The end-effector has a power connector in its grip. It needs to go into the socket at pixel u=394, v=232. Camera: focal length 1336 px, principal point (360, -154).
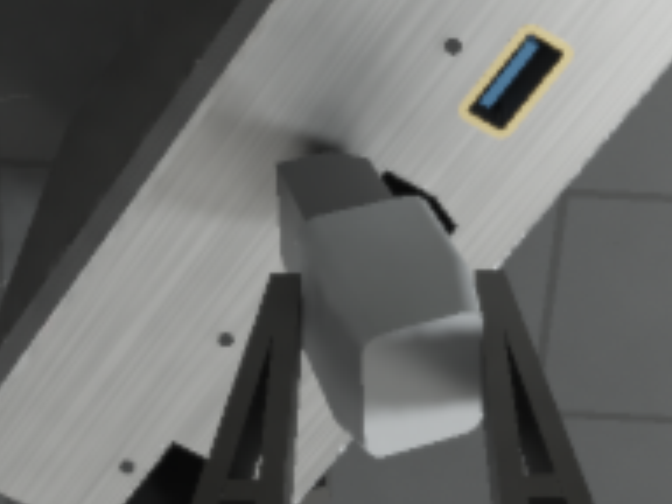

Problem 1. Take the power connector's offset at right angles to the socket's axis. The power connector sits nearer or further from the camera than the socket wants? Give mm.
Nearer, 7 mm.

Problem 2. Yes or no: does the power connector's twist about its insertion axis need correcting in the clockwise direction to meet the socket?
Yes

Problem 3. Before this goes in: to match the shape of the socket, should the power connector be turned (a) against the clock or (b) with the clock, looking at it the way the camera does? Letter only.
b

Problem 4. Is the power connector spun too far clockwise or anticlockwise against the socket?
anticlockwise

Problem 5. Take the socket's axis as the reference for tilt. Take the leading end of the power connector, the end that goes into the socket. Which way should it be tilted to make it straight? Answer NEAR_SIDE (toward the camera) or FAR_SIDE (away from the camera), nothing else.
NEAR_SIDE

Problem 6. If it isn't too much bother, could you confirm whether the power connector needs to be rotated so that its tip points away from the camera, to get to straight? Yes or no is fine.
No

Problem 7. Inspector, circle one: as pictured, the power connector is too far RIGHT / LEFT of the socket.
Left

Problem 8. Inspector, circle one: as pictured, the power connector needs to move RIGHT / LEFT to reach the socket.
Right

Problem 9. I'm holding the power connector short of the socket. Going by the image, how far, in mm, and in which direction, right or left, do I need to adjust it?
8 mm, right

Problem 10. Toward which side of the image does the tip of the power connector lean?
Left

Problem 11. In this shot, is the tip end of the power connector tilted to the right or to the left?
It's tilted to the left.
